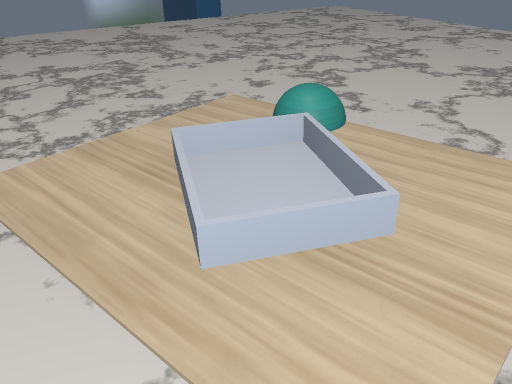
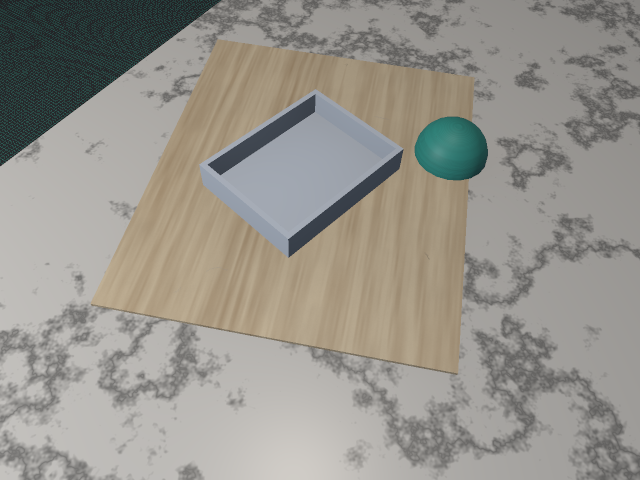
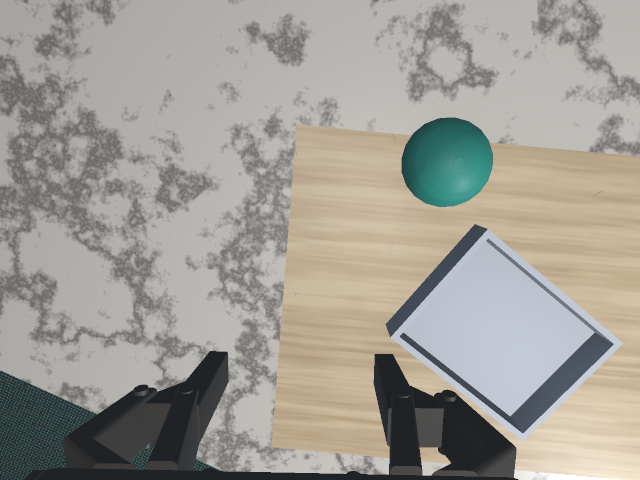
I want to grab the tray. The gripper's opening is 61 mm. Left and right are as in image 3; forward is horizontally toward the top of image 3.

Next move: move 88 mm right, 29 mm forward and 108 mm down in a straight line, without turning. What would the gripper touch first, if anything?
The tray
